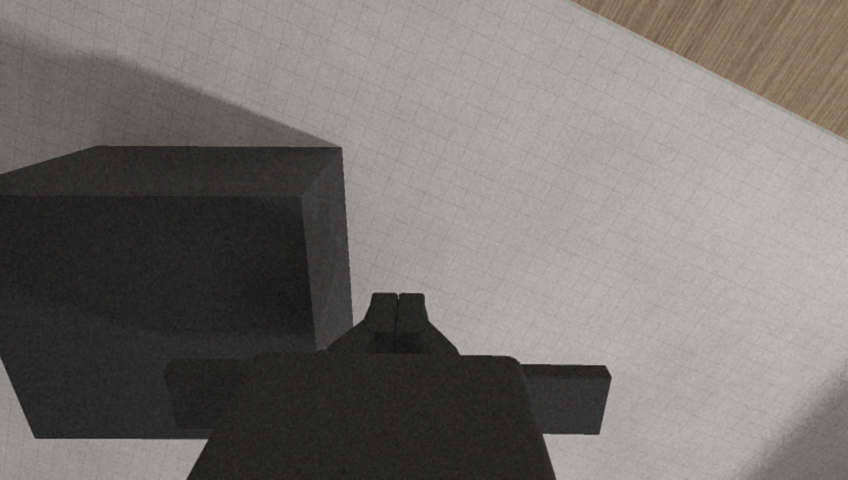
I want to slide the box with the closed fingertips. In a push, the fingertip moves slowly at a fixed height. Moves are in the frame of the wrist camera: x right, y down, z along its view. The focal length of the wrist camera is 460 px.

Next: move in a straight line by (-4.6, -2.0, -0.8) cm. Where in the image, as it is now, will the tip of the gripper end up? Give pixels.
(270, 253)

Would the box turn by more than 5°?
Yes

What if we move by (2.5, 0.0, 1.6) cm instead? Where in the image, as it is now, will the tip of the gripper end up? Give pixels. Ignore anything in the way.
(461, 300)

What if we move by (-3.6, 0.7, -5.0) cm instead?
(254, 359)
